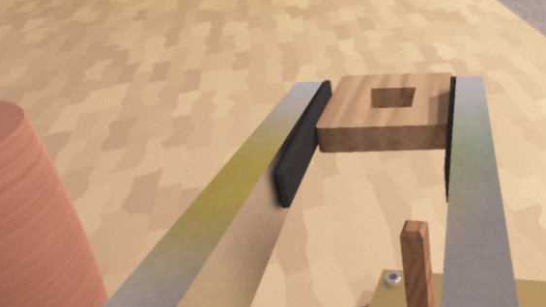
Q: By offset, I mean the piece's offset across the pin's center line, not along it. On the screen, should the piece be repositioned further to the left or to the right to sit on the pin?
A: It should be repositioned further to the right.
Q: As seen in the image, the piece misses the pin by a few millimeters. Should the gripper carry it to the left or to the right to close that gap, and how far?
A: To the right, 2.9 mm
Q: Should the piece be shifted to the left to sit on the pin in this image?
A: No
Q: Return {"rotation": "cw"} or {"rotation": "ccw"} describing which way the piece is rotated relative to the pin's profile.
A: {"rotation": "ccw"}
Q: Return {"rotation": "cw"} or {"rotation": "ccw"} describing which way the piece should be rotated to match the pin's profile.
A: {"rotation": "cw"}
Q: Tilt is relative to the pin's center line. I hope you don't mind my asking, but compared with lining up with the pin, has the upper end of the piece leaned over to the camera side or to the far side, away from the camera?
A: Far side
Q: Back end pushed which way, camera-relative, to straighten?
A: Toward the camera.
